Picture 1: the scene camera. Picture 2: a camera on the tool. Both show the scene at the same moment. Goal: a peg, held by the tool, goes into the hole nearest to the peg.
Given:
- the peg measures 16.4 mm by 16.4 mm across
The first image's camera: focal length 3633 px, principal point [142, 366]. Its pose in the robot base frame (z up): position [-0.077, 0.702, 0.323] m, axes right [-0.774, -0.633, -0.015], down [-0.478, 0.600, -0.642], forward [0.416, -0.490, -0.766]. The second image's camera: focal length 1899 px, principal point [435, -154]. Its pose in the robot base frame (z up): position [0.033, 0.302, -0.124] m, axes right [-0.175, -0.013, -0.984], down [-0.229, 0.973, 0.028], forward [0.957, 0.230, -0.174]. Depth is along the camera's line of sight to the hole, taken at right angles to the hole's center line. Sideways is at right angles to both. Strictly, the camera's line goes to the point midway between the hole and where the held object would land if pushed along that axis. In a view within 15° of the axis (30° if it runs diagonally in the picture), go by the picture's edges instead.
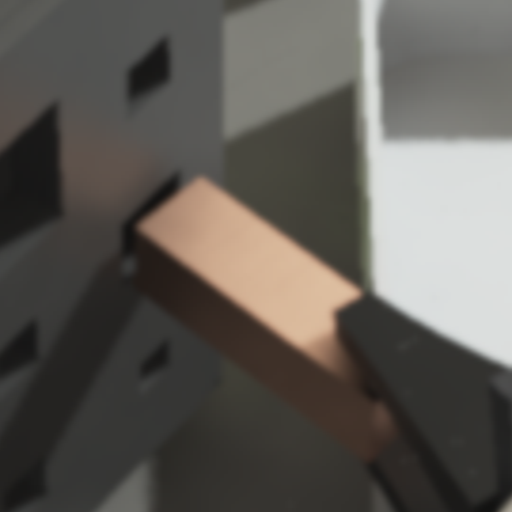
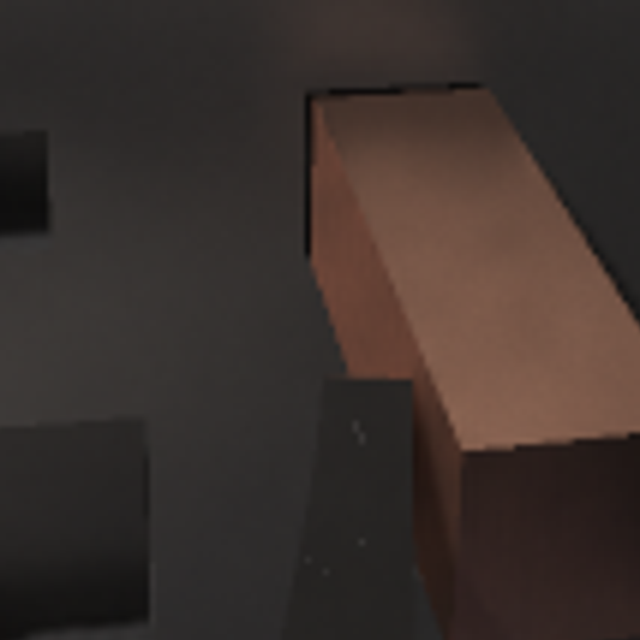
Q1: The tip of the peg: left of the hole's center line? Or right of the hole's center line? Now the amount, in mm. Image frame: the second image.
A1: Right, 0.4 mm
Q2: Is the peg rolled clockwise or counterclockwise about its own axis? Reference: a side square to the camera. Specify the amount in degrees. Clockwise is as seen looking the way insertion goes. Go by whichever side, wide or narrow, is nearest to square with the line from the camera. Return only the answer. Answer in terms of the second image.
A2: Clockwise, 25°
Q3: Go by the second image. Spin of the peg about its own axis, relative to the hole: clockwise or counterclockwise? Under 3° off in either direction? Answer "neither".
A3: neither
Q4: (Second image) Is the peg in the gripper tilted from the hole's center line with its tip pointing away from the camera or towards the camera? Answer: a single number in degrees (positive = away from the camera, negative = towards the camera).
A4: -6
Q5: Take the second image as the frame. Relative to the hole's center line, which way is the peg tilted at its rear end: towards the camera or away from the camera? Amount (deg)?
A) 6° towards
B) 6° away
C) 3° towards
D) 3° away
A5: B
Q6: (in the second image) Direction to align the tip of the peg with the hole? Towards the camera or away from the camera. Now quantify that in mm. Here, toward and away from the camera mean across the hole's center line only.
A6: Away, 0.7 mm
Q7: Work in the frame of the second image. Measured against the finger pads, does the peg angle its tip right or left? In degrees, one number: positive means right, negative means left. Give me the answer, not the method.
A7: -12
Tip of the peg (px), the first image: [166, 232]
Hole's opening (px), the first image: [151, 227]
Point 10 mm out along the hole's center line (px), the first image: [196, 253]
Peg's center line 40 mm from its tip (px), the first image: [337, 358]
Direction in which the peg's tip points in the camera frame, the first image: [-0.73, -0.55, 0.40]
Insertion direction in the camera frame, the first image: [-0.79, -0.46, 0.40]
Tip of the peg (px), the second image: [398, 173]
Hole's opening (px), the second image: [393, 170]
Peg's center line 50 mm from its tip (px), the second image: [555, 501]
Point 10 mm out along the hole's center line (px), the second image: [410, 211]
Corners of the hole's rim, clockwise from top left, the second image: [304, 91], [481, 82], [478, 247], [305, 258]
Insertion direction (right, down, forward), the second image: [-0.18, -0.20, 0.96]
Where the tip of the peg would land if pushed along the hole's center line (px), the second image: [394, 162]
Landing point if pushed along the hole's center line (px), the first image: [154, 225]
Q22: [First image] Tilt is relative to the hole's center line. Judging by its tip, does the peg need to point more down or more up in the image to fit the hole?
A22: down
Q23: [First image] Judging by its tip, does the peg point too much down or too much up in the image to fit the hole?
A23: up
